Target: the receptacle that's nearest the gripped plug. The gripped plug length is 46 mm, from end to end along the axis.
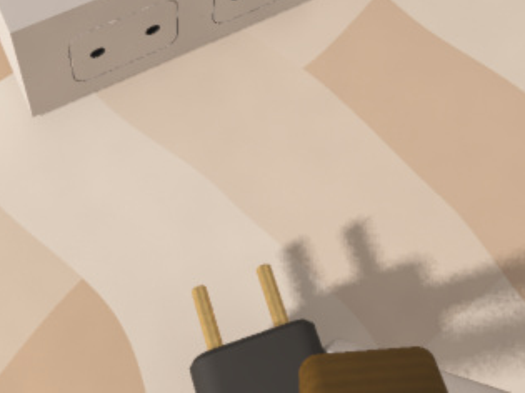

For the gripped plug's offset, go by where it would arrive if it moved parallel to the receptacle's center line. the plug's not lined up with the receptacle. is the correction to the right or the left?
to the right

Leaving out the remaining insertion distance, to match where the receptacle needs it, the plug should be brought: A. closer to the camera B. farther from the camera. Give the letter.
A

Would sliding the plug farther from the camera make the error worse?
Yes

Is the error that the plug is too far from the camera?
Yes

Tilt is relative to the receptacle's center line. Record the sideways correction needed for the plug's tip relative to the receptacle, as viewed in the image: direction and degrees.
Left, 9°
